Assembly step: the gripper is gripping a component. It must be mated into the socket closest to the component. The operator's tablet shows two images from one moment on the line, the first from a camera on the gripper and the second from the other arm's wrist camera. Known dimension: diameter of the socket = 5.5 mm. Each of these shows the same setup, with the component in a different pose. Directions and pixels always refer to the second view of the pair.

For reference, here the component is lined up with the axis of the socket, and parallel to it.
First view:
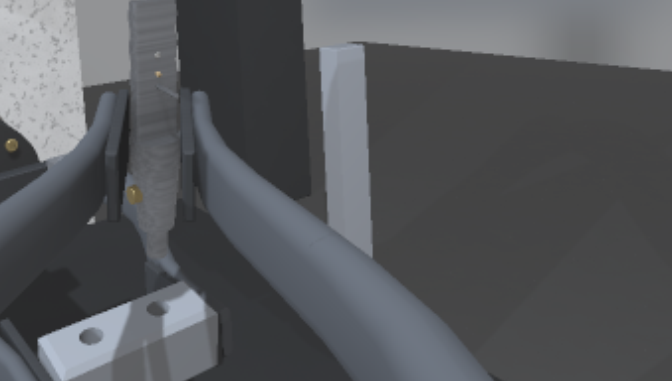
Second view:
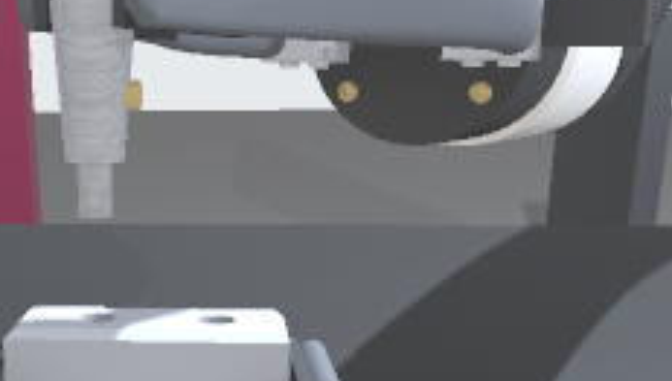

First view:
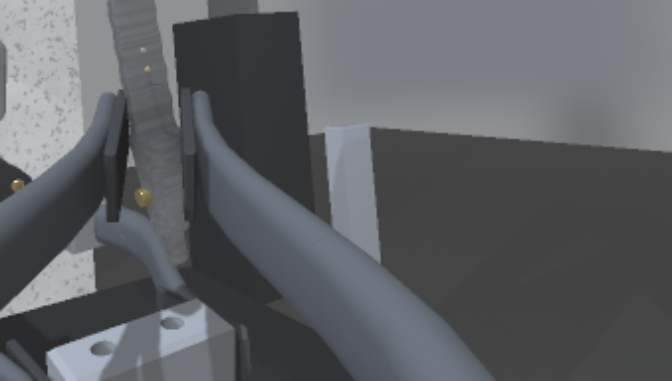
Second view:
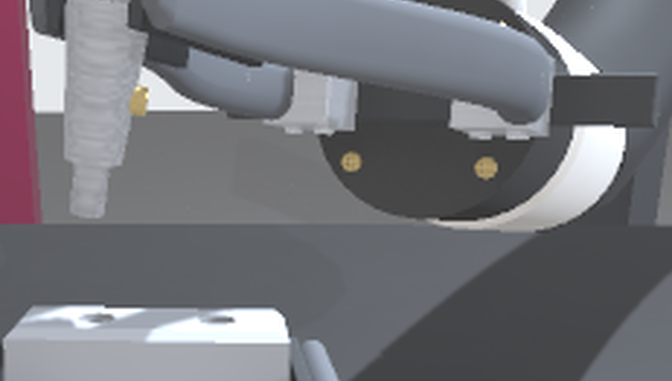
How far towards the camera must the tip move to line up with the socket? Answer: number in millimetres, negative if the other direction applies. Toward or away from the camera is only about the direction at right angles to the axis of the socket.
1
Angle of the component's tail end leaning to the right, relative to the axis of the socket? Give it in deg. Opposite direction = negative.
7
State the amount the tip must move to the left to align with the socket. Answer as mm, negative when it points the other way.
-1
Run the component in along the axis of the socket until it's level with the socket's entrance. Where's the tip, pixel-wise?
[88, 316]
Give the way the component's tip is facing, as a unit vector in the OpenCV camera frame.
[-0.13, 0.96, 0.26]

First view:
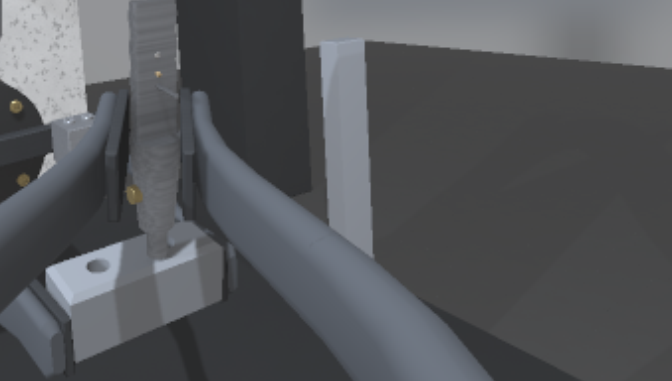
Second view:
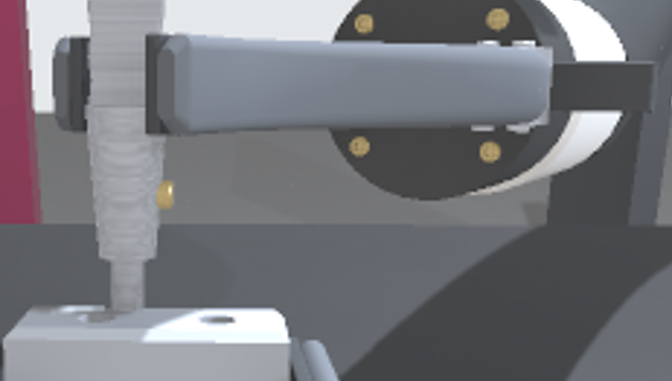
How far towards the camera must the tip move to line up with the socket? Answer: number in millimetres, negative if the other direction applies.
3
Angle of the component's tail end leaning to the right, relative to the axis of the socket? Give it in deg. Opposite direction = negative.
0
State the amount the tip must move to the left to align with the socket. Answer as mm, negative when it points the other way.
5
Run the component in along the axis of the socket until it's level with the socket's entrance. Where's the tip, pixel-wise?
[127, 311]
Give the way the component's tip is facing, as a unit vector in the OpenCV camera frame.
[0.00, 0.99, 0.17]

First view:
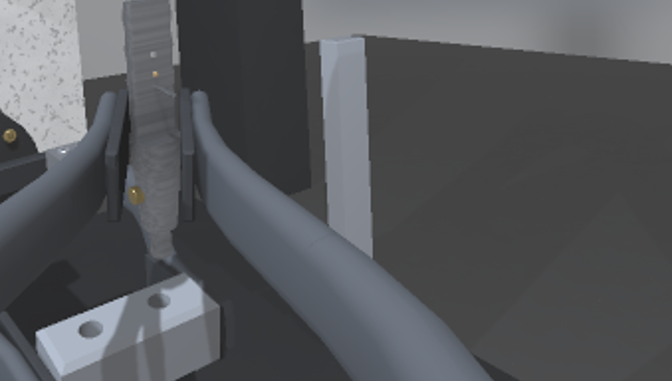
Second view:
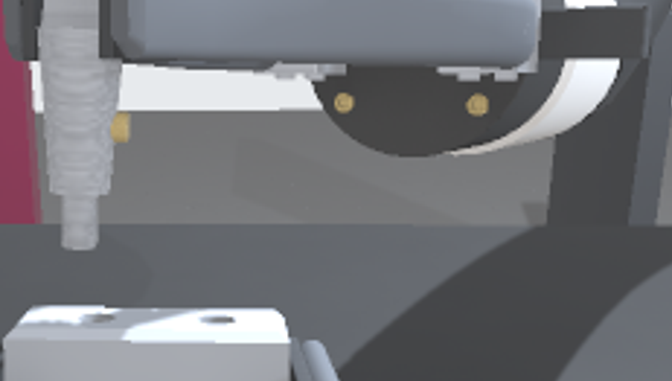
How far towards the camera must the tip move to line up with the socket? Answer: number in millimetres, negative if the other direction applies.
-2
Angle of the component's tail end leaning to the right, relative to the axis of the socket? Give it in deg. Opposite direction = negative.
1
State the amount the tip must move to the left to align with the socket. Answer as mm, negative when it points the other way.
-2
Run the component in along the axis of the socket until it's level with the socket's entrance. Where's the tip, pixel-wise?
[80, 321]
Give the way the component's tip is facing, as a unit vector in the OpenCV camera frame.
[-0.03, 0.98, 0.20]

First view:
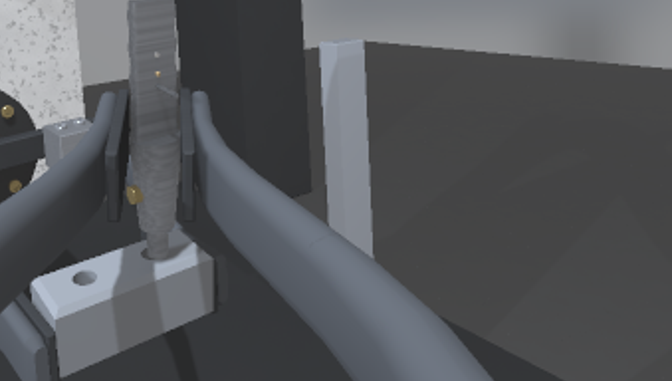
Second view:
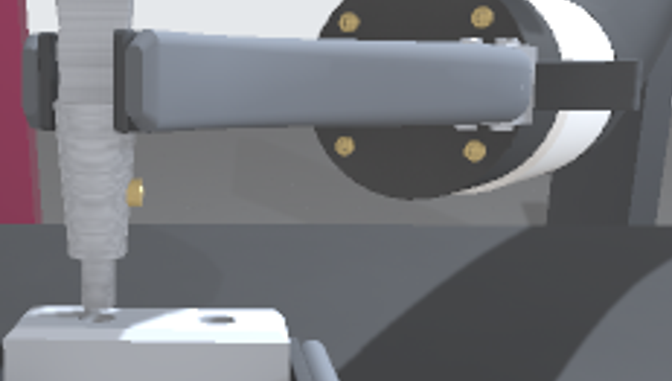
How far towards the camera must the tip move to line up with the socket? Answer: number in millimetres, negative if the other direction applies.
2
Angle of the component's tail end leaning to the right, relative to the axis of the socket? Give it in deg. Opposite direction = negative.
0
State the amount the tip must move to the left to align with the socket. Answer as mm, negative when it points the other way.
0
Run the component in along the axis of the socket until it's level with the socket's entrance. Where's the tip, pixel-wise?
[98, 313]
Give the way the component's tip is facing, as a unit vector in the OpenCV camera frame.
[-0.01, 0.98, 0.17]

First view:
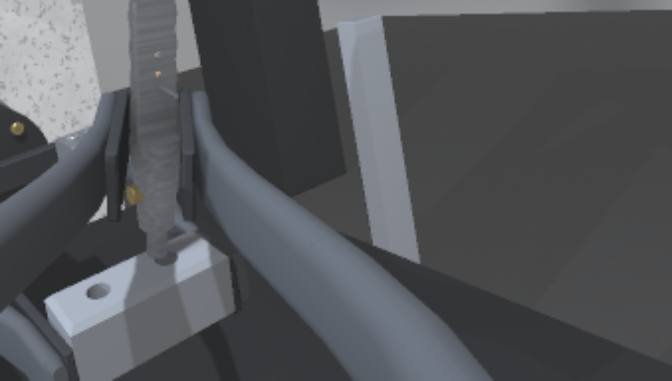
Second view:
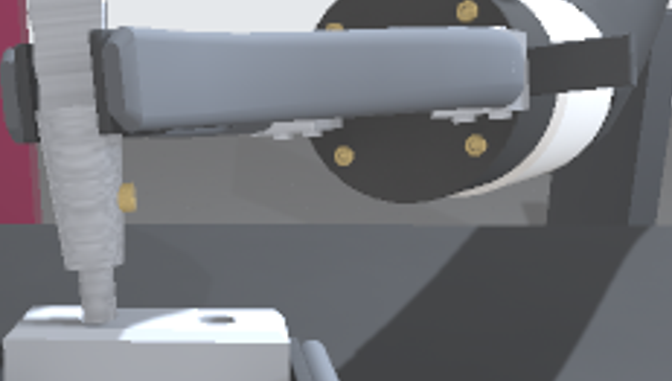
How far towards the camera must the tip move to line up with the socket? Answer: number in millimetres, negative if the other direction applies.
-3
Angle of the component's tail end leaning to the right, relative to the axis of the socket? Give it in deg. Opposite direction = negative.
-5
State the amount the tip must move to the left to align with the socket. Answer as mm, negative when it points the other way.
1
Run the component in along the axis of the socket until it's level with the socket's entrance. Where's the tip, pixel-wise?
[100, 322]
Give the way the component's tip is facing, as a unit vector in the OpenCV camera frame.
[0.10, 0.99, 0.10]
